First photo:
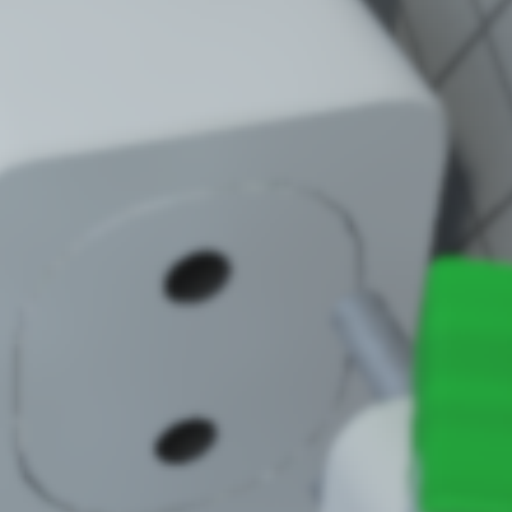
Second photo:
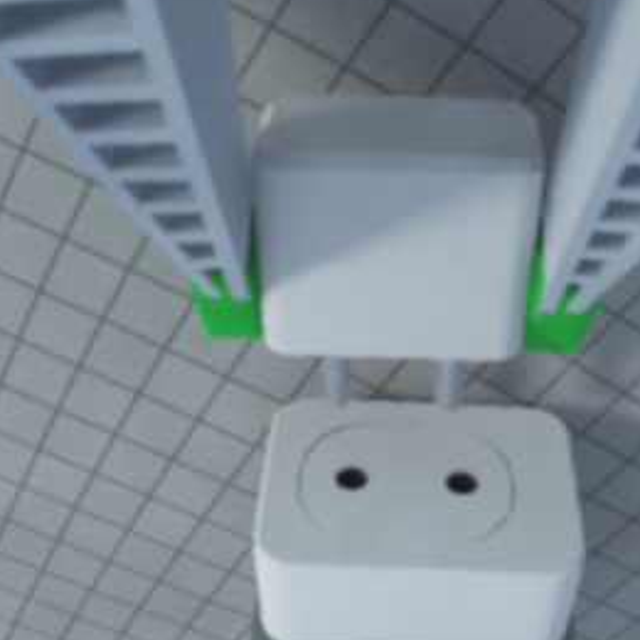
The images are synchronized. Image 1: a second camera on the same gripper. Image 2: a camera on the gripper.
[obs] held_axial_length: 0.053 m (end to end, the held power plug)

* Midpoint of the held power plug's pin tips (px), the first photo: (342, 395)
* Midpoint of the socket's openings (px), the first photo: (191, 363)
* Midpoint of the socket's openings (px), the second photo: (406, 480)
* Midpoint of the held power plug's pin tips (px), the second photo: (392, 403)
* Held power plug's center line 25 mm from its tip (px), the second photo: (395, 285)
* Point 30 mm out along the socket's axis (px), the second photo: (415, 341)
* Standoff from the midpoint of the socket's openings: 9.7 mm
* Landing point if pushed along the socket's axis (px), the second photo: (390, 444)
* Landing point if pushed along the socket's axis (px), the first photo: (294, 315)
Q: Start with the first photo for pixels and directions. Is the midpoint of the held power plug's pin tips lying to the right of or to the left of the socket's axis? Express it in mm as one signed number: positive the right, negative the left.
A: 9.3
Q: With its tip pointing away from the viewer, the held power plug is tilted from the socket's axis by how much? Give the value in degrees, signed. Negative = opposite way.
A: 2
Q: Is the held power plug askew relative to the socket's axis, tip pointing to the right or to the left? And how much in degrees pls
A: 1 degree right
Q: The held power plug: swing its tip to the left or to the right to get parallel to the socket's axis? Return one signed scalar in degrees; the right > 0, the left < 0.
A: -1
